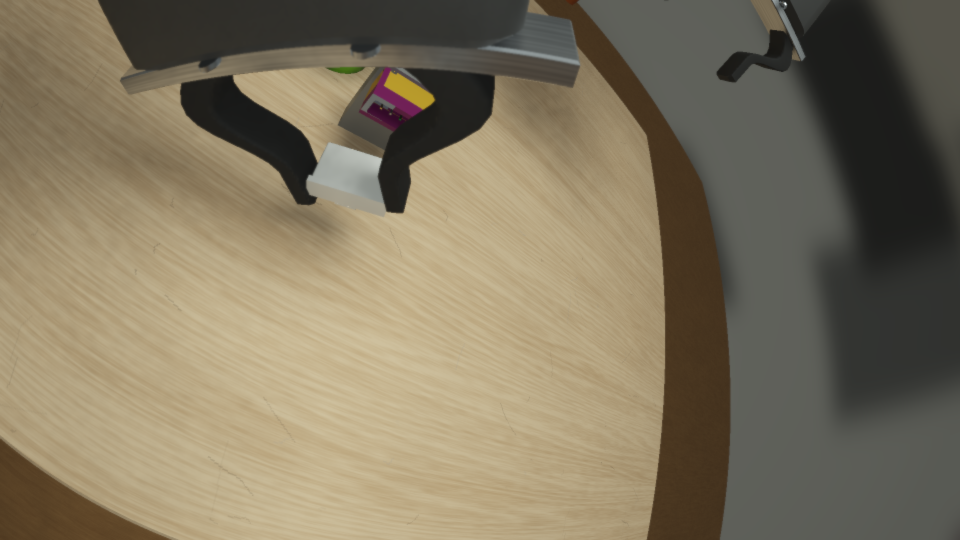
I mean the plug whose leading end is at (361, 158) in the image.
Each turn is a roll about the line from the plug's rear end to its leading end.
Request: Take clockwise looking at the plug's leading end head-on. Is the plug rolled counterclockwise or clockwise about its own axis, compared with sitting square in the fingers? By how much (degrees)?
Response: 20° counterclockwise

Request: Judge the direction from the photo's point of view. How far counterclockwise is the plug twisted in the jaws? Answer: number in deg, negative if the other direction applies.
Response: -20
